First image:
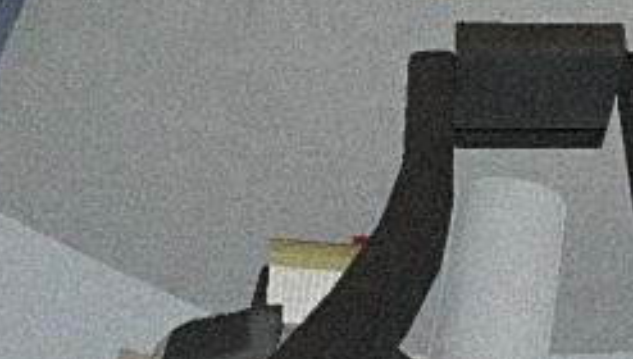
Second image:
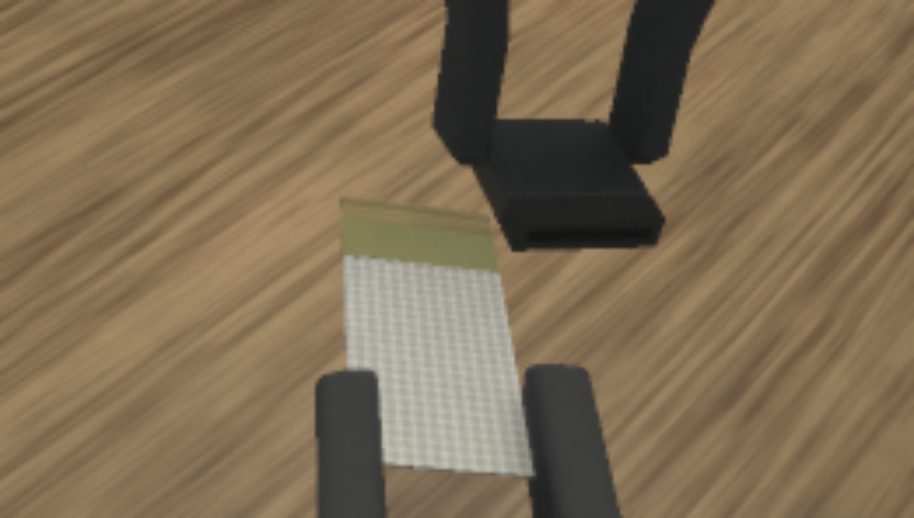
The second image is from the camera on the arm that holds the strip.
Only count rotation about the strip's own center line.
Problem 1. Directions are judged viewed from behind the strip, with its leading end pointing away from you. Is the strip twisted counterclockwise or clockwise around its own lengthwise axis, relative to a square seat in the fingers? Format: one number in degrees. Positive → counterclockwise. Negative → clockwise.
-10

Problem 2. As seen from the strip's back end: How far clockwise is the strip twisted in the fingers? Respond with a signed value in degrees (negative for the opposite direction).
10

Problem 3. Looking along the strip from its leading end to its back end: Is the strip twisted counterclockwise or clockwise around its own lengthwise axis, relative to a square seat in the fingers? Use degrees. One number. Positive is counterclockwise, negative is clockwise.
10
